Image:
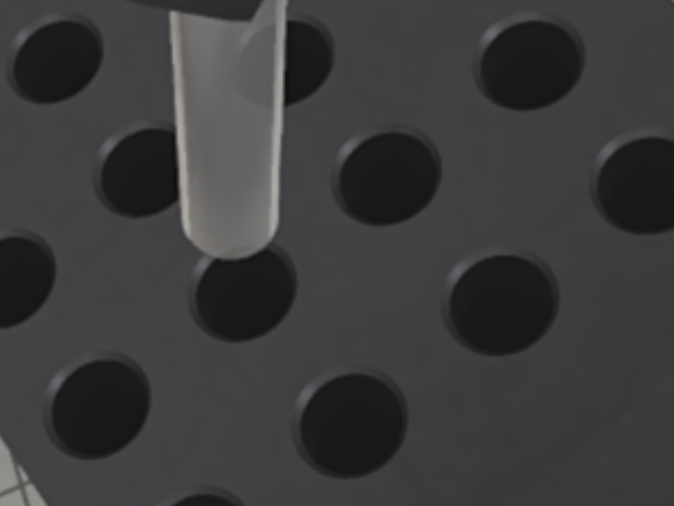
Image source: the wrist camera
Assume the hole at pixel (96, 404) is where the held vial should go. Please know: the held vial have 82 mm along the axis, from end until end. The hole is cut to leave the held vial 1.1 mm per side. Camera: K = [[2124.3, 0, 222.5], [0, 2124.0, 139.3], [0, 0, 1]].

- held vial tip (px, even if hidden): (230, 219)
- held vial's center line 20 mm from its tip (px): (229, 133)
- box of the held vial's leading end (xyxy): [186, 180, 273, 258]
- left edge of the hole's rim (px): (48, 409)
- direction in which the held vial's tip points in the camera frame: [0.01, 0.47, 0.88]
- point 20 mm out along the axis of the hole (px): (38, 346)
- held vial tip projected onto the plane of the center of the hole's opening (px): (312, 338)

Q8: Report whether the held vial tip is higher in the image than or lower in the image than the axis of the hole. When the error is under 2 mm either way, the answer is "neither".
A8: higher

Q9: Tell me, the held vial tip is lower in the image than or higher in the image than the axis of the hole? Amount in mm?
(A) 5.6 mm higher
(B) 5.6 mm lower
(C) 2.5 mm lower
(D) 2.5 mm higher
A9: A

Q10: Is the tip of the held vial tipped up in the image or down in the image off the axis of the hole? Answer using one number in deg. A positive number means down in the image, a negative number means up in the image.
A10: 0

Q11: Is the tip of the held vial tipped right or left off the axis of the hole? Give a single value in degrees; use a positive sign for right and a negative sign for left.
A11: -17

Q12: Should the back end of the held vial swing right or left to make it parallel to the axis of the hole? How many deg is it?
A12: left, 17 degrees
